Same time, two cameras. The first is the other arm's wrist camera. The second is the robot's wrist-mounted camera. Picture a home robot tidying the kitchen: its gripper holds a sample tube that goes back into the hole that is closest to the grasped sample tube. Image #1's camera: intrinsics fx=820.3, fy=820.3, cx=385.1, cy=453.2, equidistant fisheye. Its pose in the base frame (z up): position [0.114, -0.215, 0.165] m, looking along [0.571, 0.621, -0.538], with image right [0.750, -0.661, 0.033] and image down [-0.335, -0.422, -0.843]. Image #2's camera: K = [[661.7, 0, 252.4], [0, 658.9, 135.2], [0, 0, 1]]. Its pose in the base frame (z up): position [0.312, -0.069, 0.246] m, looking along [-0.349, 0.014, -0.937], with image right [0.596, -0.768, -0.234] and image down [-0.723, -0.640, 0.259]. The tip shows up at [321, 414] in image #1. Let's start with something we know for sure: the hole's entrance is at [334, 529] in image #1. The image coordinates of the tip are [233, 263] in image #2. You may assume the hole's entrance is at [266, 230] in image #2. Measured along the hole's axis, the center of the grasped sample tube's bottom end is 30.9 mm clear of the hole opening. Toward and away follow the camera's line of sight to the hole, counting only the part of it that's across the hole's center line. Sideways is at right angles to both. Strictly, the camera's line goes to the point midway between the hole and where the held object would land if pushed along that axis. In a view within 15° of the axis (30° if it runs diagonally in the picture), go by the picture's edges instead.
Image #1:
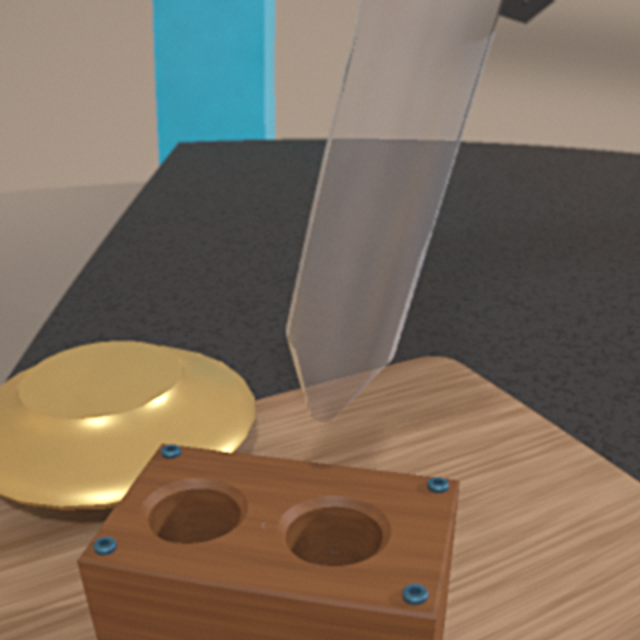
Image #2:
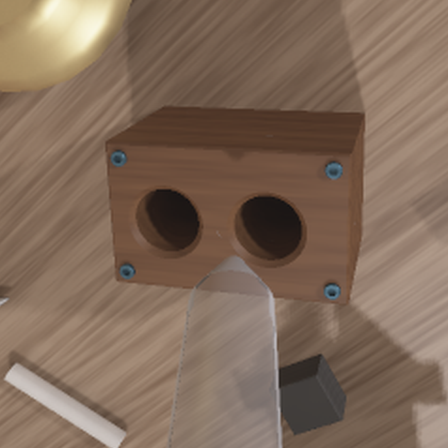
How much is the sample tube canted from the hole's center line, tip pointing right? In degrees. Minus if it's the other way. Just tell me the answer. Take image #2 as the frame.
-15
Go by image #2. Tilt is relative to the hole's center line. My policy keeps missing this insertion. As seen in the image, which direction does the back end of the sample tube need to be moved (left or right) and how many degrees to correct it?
Left, 15 degrees
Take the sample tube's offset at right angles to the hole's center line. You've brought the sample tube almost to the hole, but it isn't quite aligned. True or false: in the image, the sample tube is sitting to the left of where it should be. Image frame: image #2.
True
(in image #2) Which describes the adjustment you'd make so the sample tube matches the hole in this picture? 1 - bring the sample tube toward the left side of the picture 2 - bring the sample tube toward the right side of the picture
2
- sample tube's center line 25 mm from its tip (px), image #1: [344, 323]
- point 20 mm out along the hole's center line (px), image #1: [333, 460]
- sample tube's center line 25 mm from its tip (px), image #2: [230, 316]
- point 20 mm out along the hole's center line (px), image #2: [252, 255]
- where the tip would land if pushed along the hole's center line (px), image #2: [257, 224]
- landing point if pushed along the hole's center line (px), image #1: [322, 522]
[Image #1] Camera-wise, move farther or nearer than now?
Nearer
